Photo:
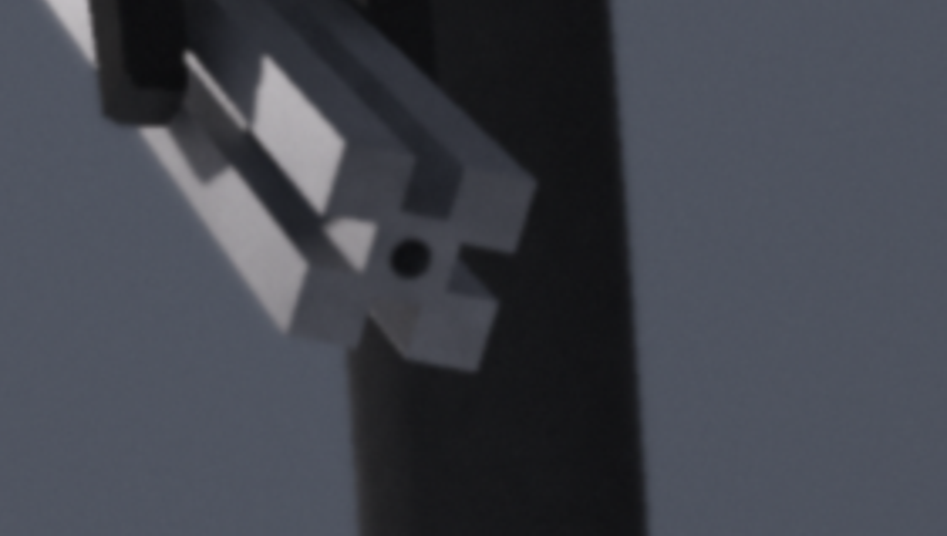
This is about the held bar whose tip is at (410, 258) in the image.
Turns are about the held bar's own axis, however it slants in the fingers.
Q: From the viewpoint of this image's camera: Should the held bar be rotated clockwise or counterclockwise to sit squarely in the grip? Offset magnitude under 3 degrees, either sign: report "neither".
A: Counterclockwise
